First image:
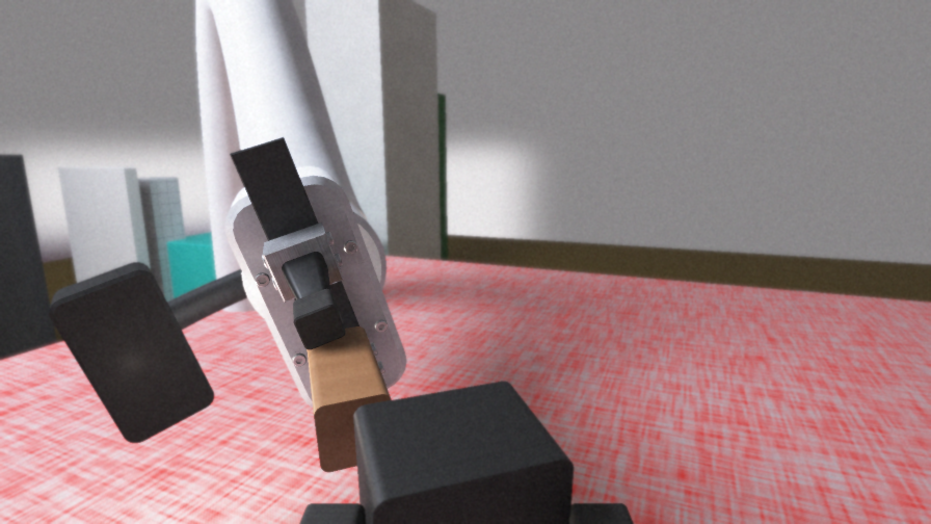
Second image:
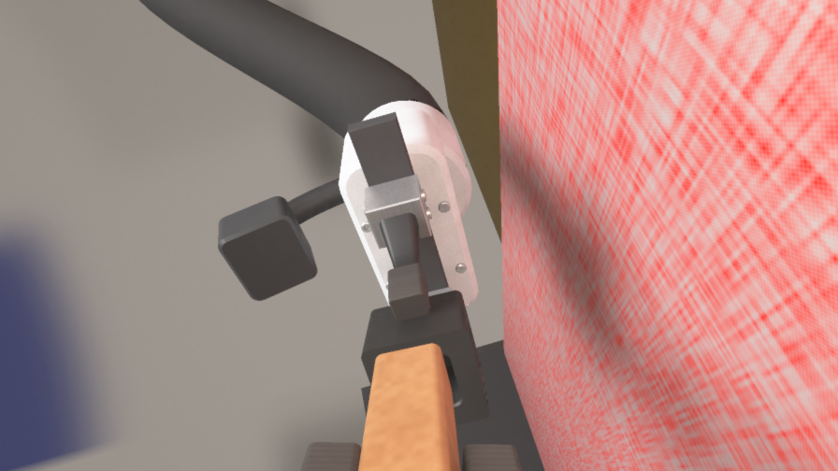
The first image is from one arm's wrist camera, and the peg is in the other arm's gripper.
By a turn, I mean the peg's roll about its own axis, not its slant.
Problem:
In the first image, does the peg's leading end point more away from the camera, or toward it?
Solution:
toward
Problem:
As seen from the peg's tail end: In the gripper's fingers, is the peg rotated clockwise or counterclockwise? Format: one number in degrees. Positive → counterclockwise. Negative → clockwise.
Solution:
15
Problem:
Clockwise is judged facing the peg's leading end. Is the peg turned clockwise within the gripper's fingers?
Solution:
yes
